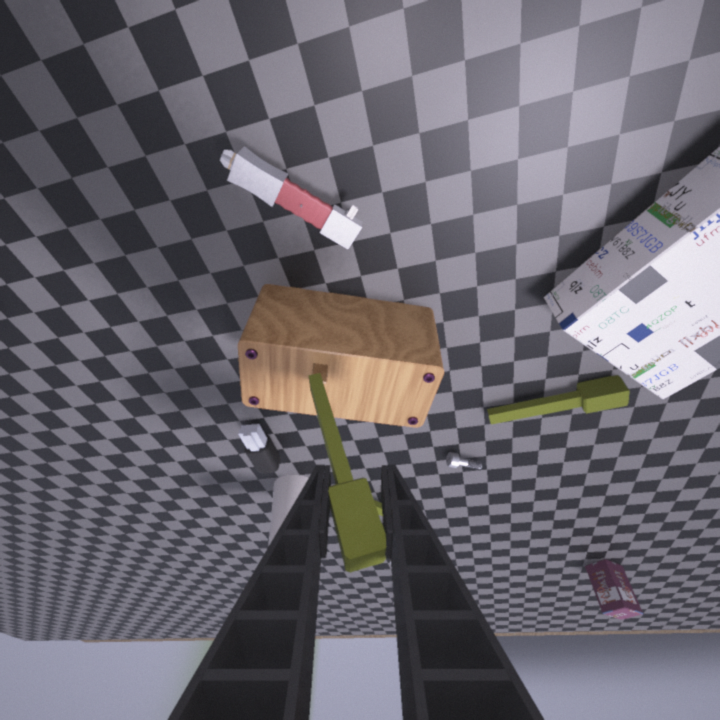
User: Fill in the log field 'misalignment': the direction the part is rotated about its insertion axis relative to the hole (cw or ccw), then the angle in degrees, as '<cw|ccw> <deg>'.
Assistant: ccw 8
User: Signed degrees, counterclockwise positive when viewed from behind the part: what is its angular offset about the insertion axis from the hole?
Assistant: +8
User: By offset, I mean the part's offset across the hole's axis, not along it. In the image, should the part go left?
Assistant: No
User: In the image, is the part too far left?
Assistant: Yes
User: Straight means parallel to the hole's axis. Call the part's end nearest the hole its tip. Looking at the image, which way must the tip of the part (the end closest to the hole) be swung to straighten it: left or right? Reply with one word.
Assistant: right
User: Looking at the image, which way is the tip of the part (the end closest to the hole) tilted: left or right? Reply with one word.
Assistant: left
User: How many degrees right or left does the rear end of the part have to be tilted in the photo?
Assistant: 19° left.
